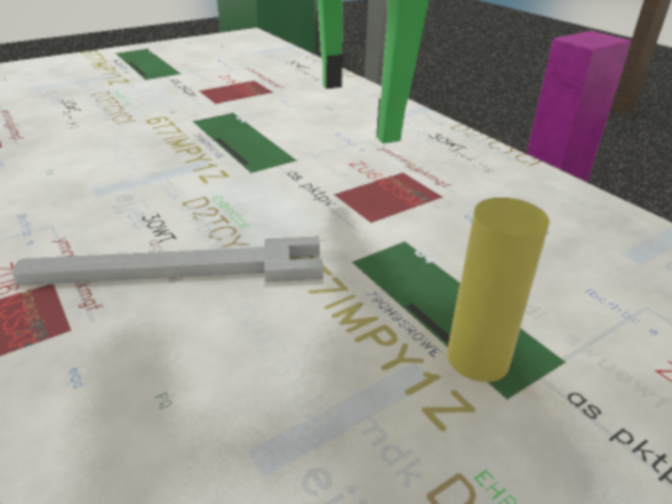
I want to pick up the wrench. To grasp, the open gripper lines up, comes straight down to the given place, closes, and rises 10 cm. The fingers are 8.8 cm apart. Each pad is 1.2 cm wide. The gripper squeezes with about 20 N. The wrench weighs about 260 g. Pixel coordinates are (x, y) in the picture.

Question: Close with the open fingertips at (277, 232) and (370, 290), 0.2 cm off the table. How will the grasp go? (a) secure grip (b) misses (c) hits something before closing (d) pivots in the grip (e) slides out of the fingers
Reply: d
